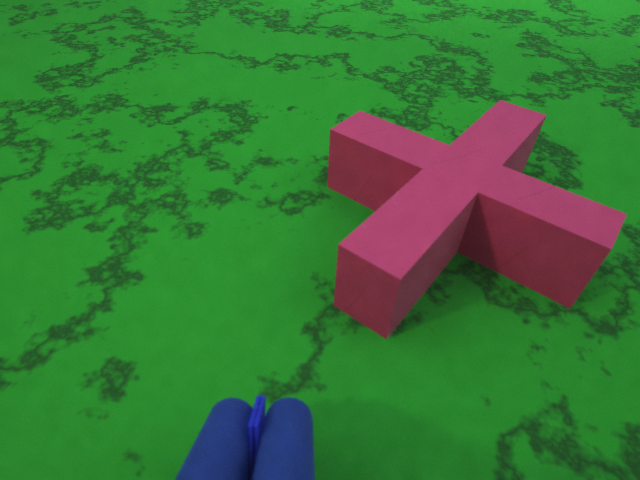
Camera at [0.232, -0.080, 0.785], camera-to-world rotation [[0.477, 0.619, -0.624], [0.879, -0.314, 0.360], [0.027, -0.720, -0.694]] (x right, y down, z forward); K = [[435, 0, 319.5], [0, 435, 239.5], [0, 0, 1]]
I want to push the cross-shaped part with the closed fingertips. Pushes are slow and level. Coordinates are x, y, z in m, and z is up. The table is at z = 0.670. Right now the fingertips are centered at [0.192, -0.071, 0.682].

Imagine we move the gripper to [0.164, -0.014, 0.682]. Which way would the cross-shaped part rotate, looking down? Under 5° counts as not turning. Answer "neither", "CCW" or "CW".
neither

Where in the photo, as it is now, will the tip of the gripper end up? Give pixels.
[393, 277]

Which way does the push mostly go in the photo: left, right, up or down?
up
